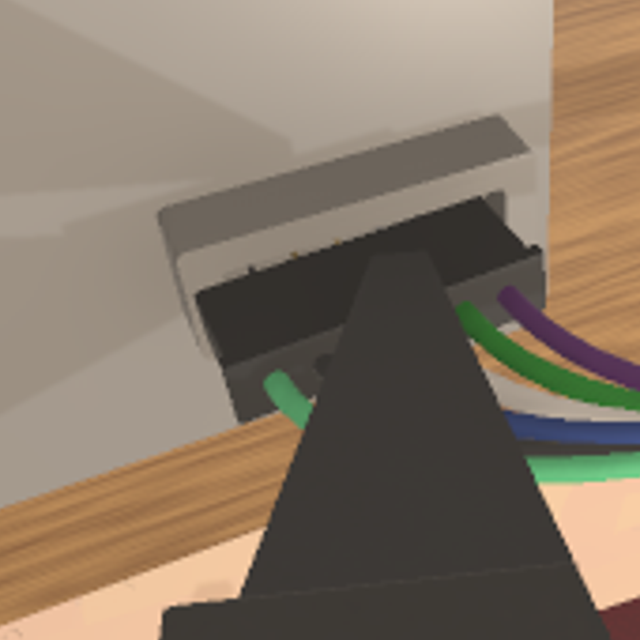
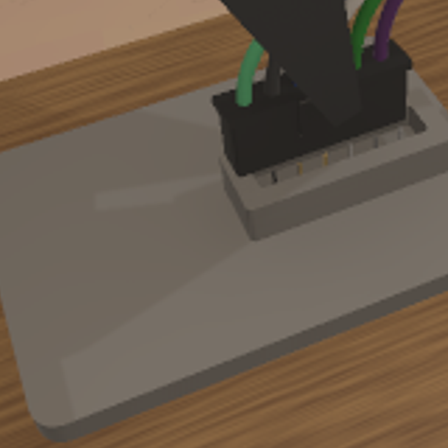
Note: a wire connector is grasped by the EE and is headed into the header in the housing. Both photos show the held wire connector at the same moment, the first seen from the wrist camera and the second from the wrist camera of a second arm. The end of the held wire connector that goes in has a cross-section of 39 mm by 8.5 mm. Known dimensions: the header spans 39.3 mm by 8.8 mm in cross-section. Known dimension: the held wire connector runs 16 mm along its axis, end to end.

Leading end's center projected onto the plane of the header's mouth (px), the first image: [340, 254]
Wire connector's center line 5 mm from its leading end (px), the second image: [315, 119]
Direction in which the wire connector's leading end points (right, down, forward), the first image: [-0.45, -0.58, 0.67]
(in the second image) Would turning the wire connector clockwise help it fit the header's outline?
Yes.
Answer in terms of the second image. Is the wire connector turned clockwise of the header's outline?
No.
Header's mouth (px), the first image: [371, 255]
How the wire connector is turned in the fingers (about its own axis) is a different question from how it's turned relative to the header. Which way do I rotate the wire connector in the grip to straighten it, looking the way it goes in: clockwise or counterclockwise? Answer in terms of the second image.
clockwise
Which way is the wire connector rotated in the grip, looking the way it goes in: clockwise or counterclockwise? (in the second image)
counterclockwise
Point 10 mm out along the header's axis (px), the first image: [400, 301]
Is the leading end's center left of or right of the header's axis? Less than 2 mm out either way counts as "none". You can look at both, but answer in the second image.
Left
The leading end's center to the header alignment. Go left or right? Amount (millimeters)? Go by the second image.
5 mm right
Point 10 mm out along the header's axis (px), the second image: [337, 111]
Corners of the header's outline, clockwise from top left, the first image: [219, 274], [505, 188], [505, 239], [232, 326]
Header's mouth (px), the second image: [338, 145]
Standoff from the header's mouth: 3 mm
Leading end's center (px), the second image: [316, 136]
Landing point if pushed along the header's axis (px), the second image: [317, 145]
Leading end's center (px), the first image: [347, 266]
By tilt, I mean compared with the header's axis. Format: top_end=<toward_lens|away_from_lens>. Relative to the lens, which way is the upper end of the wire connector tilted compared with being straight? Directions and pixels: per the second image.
top_end=away_from_lens
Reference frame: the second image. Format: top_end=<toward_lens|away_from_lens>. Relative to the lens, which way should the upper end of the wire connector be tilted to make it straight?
top_end=toward_lens
